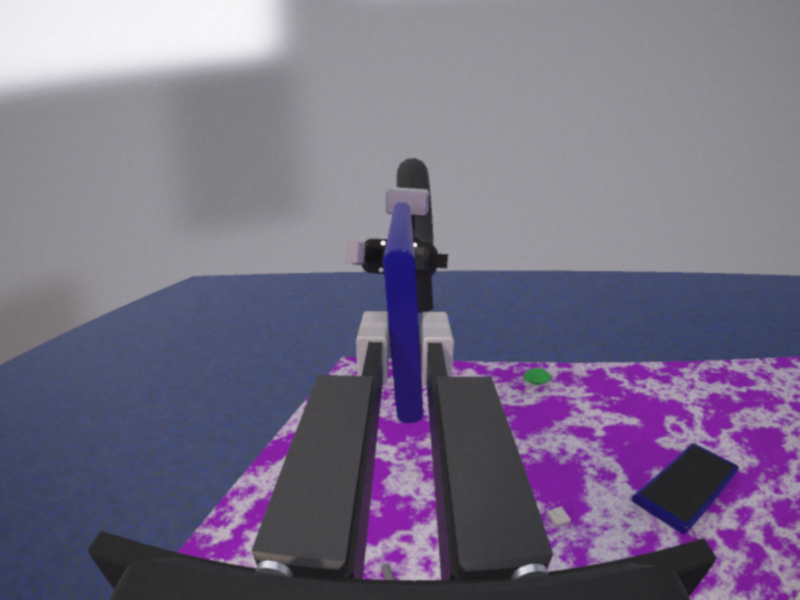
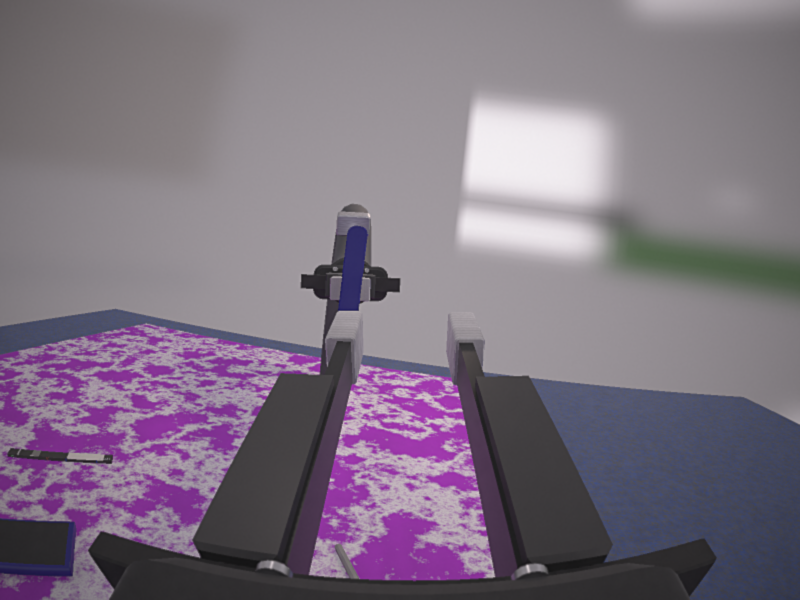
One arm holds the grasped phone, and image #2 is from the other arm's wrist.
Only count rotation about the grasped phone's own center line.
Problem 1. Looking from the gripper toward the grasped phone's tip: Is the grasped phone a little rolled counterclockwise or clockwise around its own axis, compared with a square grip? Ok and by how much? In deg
counterclockwise, 4°

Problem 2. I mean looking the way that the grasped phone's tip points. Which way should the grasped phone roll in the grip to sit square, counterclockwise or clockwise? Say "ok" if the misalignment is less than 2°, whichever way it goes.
clockwise

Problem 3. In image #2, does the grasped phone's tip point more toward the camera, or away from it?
toward

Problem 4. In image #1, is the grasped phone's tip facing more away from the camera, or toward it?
away
